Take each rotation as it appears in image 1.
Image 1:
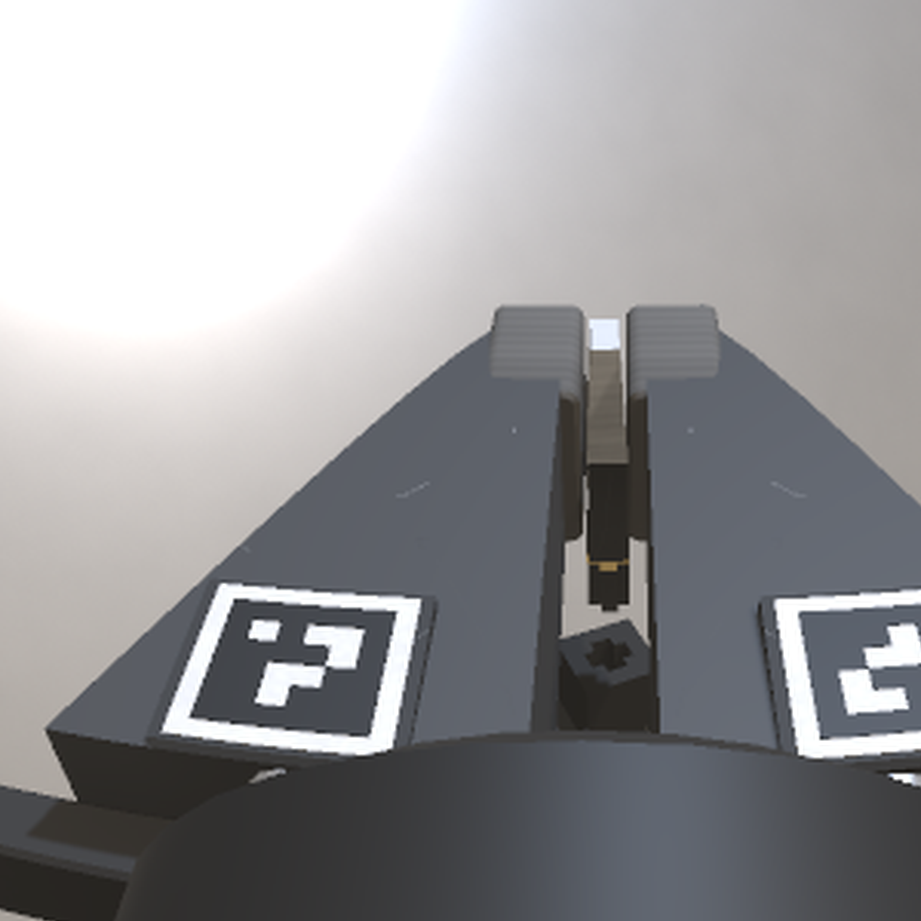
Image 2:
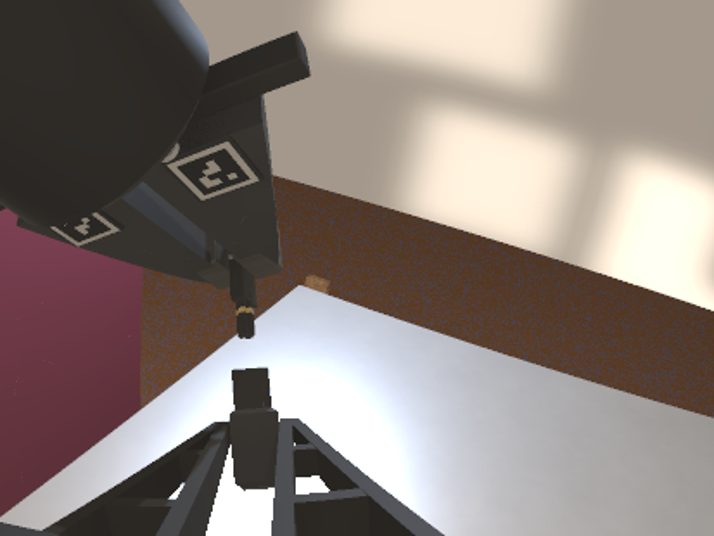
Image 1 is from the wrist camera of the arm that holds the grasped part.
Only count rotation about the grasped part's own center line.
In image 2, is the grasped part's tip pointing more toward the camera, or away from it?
Toward
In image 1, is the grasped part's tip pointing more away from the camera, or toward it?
Away
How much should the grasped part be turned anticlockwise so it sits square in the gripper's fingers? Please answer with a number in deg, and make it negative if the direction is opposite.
-2
